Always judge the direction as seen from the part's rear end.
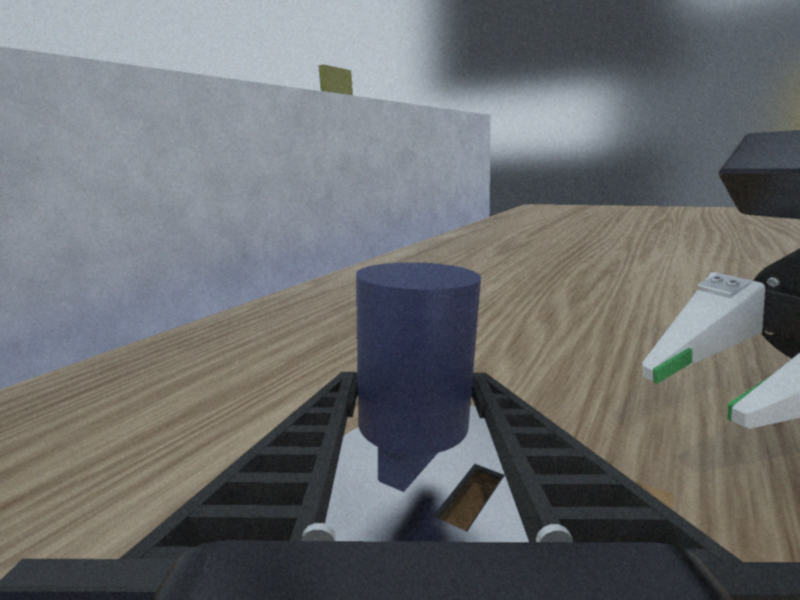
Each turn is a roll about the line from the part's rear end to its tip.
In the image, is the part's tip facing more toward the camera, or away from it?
away
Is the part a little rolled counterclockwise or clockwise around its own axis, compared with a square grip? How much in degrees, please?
clockwise, 31.3°
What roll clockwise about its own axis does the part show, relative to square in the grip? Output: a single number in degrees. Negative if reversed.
31.3
